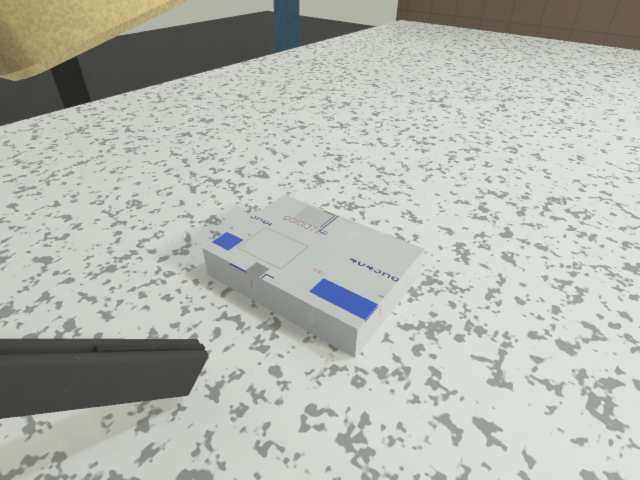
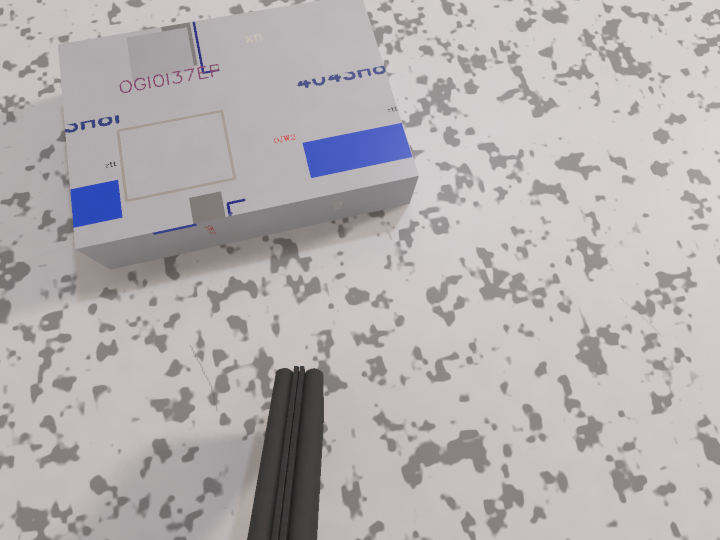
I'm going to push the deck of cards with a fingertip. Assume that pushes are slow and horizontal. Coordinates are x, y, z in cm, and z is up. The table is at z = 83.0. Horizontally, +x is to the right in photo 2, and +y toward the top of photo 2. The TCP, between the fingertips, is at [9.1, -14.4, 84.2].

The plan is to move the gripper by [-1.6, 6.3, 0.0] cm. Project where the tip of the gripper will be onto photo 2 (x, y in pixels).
[250, 155]

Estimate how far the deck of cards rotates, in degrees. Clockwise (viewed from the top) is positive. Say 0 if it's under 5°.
0

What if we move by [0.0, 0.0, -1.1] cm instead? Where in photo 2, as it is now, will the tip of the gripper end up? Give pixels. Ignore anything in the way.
[304, 393]

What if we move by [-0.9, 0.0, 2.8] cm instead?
[239, 388]

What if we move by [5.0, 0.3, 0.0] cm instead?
[507, 381]
